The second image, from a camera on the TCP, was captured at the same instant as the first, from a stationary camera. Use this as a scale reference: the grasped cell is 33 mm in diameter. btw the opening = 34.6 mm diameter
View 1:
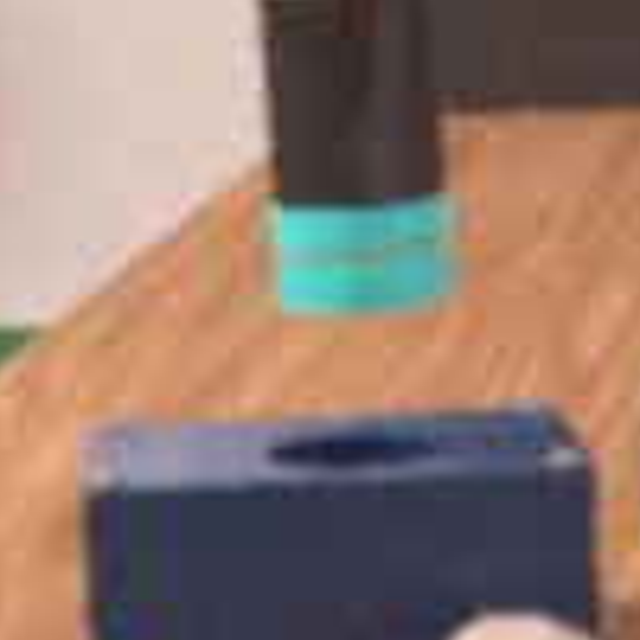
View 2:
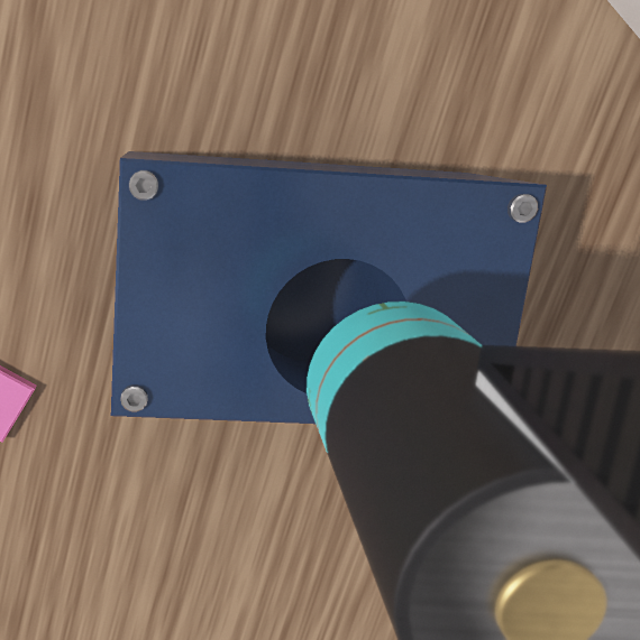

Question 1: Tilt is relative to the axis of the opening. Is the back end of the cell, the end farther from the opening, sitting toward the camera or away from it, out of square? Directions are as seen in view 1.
Toward the camera
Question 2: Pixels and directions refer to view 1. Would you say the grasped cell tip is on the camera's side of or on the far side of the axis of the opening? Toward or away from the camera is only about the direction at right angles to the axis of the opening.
camera's side
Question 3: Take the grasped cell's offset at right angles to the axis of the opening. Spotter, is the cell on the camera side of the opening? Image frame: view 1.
Yes
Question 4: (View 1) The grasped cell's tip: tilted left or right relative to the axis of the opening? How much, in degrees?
right, 2°
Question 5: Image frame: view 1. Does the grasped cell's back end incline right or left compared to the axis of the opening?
left
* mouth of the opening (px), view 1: [354, 451]
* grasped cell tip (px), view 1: [365, 297]
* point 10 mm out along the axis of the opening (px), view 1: [353, 400]
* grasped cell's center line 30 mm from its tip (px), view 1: [355, 142]
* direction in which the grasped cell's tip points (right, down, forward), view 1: [0.11, 0.95, 0.30]
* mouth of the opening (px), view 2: [338, 330]
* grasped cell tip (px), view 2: [391, 382]
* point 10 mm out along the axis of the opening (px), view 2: [349, 343]
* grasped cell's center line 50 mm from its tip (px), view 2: [503, 540]
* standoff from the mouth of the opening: 0.0304 m
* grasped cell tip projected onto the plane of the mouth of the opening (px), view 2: [349, 335]
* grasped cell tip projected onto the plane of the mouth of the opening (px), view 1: [369, 451]
